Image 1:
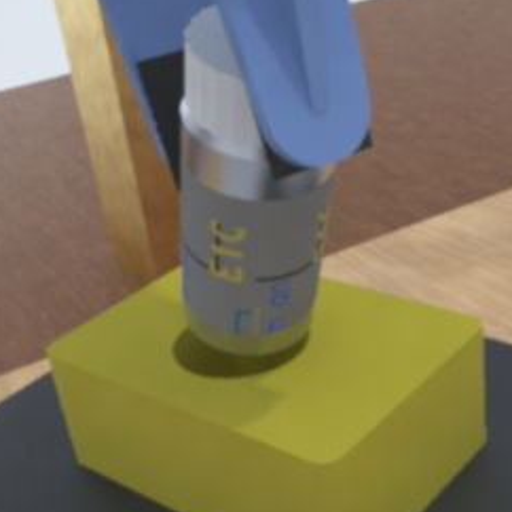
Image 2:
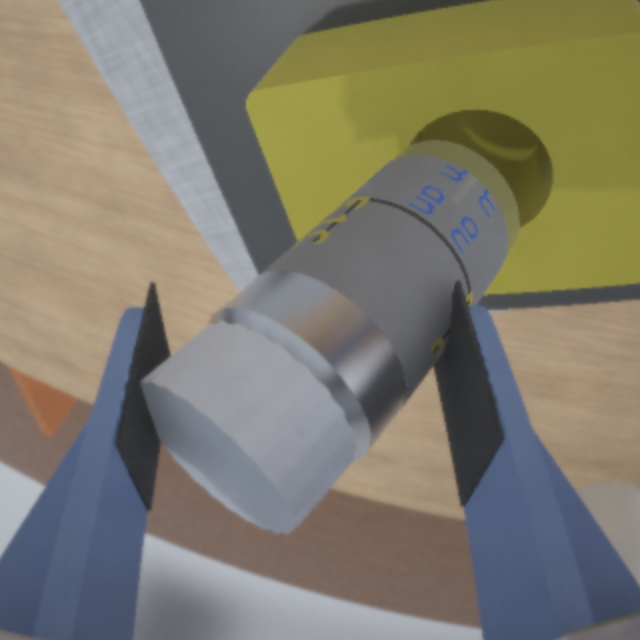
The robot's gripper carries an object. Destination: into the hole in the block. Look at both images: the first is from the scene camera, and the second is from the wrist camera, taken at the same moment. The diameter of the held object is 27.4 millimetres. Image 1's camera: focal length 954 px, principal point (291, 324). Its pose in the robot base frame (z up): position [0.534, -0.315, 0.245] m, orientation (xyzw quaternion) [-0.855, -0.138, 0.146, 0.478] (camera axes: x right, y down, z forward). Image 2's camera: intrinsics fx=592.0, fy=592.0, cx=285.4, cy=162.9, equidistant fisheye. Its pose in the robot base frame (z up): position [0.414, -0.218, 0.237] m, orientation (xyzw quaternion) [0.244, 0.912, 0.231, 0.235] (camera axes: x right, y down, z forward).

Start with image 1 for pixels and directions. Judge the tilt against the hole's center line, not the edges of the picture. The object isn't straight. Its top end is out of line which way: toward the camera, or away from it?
toward

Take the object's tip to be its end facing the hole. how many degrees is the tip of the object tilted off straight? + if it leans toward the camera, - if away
-18.3°

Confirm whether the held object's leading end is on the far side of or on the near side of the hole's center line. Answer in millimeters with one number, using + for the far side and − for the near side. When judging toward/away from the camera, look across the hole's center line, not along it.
-3.0

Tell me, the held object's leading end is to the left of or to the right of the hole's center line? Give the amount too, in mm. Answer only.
2.4 mm right
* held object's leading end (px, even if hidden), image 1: (248, 312)
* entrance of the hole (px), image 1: (241, 339)
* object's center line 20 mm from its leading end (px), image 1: (252, 241)
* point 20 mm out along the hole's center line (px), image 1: (227, 257)
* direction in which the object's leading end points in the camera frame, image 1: [-0.08, 0.68, 0.73]
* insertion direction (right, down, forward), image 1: [0.12, 0.86, 0.50]
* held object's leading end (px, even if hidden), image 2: (454, 203)
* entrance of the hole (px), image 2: (477, 178)
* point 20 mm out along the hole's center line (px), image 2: (470, 244)
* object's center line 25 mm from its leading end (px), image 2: (384, 283)
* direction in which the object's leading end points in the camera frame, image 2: [0.63, -0.45, 0.64]
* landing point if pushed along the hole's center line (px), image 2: (457, 178)
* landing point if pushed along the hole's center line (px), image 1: (253, 345)
